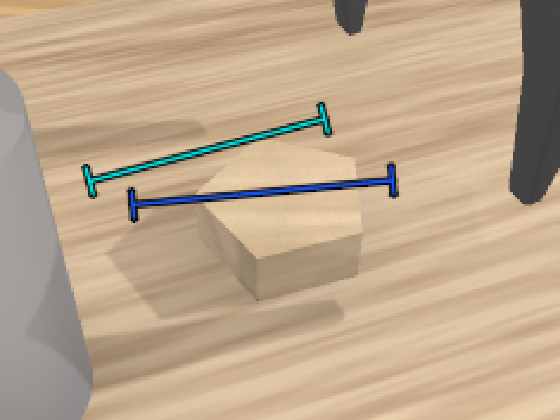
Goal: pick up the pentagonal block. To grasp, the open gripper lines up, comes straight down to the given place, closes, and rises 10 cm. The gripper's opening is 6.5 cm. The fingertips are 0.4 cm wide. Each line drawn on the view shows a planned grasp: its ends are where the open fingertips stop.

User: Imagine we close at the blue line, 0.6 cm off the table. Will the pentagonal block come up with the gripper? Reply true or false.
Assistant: true
